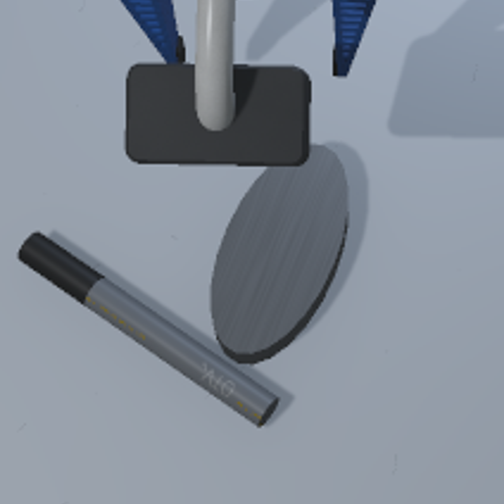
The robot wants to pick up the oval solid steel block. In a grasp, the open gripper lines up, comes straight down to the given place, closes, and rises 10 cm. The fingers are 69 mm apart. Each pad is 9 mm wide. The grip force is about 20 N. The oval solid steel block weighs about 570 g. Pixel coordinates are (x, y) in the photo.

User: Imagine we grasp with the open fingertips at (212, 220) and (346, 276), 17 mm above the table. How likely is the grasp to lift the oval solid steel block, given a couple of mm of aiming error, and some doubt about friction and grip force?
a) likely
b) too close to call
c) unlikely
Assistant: b
